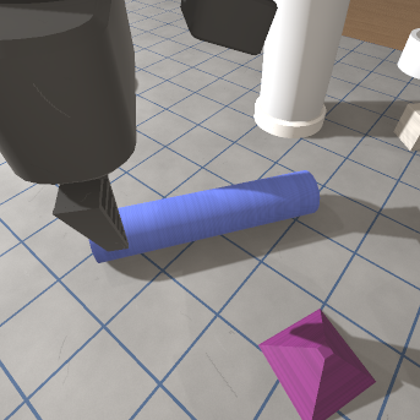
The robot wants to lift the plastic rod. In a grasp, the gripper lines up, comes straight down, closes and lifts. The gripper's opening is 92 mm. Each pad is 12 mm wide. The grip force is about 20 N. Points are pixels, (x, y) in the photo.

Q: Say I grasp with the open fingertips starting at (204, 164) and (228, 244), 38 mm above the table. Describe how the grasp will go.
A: It slips out of the fingers as they lift.
